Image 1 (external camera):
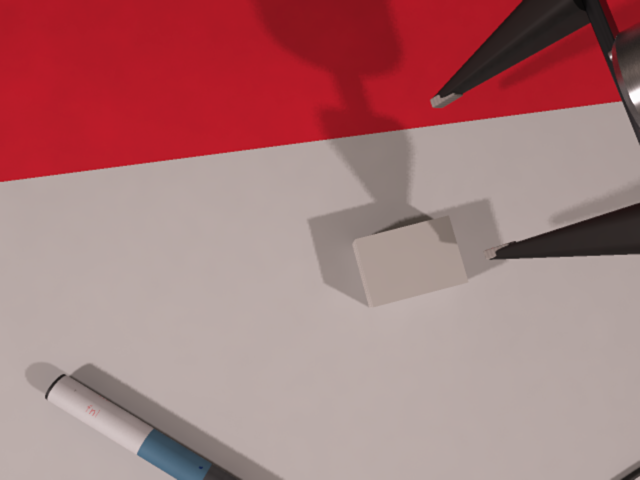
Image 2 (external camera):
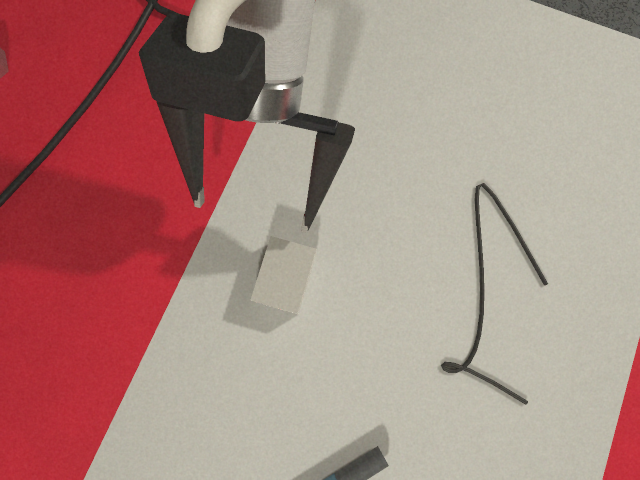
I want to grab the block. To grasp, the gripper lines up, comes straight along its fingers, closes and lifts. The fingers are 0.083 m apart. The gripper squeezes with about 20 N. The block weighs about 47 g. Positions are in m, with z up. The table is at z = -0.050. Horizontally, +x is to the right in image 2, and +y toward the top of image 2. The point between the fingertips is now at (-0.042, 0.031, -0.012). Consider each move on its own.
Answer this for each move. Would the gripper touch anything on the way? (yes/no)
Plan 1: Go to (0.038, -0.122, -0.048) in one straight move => yes
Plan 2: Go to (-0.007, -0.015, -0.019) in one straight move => no
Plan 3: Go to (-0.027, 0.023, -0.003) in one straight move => no
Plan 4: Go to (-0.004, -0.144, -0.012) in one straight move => no
